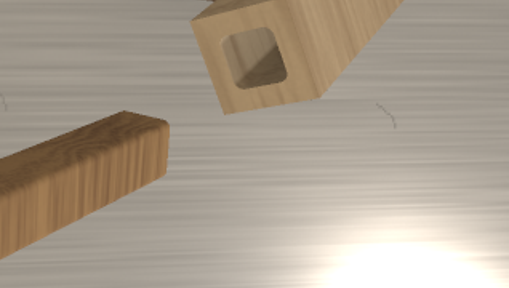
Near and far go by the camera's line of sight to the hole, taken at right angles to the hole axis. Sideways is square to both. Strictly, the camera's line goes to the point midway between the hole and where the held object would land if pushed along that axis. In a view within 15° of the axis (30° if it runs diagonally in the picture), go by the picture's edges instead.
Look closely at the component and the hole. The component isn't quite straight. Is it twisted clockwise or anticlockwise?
clockwise
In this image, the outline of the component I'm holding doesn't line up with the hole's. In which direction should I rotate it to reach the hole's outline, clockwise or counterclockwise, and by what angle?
Counterclockwise, 21°.
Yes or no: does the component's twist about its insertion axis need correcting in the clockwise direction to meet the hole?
No
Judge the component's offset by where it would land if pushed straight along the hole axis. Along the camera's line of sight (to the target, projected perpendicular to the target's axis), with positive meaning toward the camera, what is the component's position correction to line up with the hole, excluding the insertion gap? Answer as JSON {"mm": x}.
{"mm": 3.2}
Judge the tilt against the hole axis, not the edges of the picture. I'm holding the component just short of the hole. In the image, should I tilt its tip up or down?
Up
